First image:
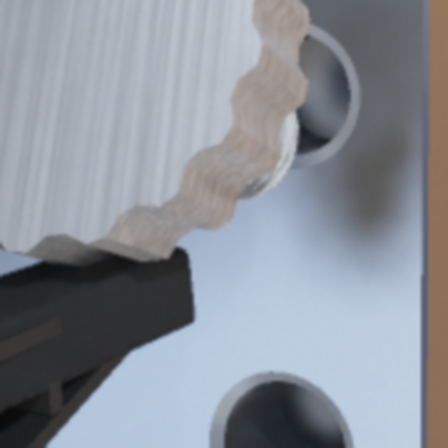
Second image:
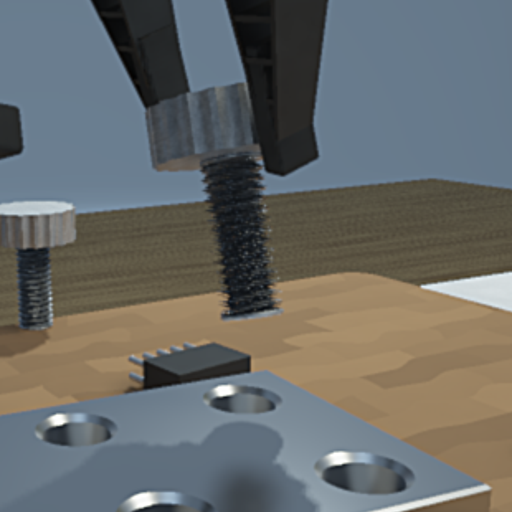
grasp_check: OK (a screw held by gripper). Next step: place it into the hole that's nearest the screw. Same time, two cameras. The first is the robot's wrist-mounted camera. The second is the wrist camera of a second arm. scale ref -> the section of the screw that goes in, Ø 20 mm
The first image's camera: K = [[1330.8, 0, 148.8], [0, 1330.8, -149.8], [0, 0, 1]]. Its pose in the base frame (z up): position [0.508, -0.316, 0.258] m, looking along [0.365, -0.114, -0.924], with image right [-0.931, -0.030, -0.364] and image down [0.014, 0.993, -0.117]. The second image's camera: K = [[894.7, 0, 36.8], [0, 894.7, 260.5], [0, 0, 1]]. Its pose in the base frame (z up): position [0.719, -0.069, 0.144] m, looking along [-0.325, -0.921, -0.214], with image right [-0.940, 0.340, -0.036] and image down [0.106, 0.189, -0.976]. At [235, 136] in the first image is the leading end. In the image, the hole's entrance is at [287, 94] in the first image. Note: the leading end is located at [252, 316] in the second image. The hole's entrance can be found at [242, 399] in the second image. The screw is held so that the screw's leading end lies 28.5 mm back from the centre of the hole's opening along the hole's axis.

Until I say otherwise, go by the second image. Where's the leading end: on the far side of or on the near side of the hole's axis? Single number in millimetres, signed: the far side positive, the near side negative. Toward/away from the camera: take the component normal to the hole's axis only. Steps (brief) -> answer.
The second image: leading end at [252, 316], hole at [242, 399]
The first image: leading end at [235, 136], hole at [287, 94]
Let g be the gap along the axis, d the offset away from the second image's camera, and s the offset to the right in the second image
s ≈ 2.7 mm
In the second image it looks 25.2 mm out along the axis: 0.93 g + 0.36 d = 25.2
In the first image it looks 8.7 mm out along the axis: 0.27 g - 0.7 d - 0.66 s = 8.7
Solving: g = 28.6 mm, d = -3.9 mm
Final answer: -3.9
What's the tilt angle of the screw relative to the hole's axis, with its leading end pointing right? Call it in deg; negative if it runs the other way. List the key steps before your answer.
Leading end at [252, 316]
50 mm back along its center line: [229, 156]
If it were straight, that would be at [254, 154]
The difference has a component of 25.4 px left
At about 3.38 px/mm, that's 25.4 / 3.38 = 7.5 mm
Its back end leans asin(7.5 / 50) = 9° that way, so its leading end points right
Final answer: 9
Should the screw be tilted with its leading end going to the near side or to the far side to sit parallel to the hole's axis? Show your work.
If it were straight, the screw would be seen about 74° from end-on
It's seen about 87° from end-on
Its back end leans 87 - 74 = 13° to the far side, so its leading end points to the near side
Final answer: far side
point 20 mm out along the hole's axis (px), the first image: [252, 100]
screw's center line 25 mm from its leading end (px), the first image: [180, 101]
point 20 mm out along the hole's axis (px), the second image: [243, 339]
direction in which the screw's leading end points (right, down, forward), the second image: [0.13, 0.99, -0.03]
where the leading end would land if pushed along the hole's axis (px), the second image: [250, 404]
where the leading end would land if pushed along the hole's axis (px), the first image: [287, 122]
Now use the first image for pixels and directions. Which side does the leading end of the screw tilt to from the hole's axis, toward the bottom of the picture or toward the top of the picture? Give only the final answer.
down
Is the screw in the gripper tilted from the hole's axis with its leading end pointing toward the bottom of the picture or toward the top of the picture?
down
